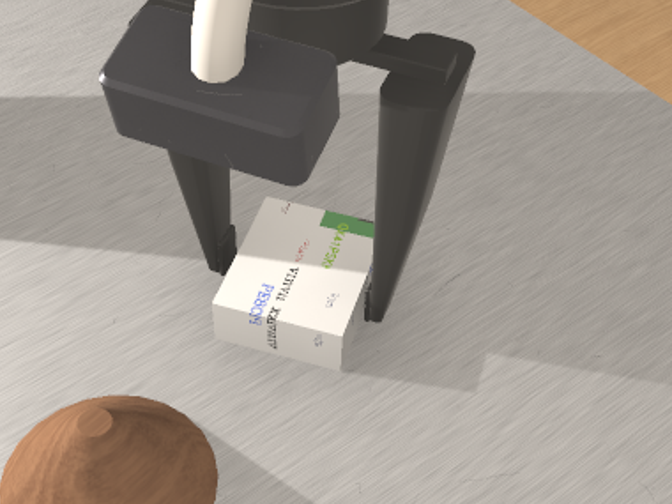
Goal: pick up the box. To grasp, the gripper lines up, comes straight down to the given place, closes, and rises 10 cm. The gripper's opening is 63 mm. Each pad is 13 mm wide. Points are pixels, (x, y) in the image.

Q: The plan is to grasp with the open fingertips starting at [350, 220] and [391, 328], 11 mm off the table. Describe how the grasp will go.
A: It slips out as the fingers close.
